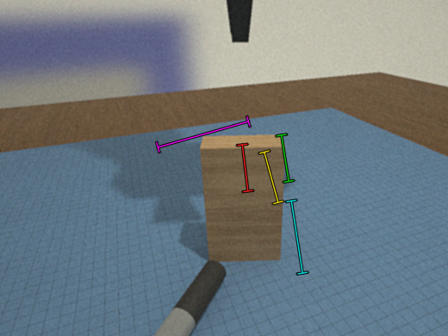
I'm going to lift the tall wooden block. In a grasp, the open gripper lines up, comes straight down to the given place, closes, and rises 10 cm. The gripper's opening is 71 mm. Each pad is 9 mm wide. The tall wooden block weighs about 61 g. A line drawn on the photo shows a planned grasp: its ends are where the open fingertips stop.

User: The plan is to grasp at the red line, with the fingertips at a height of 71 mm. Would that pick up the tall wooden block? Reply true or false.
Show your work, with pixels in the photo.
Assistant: Open fingertips: [242, 144] and [247, 191]
Way in: clear.
The fingers overlap it by 20 mm from their tips.
Width at the pads: 23 mm
Once gripped, the pads press on it head-on.
Weight: about 61 g
Center of mass: [243, 201], 2 mm horizontally from the middle of where it's gripped
The pads can hold that.
Answer: true
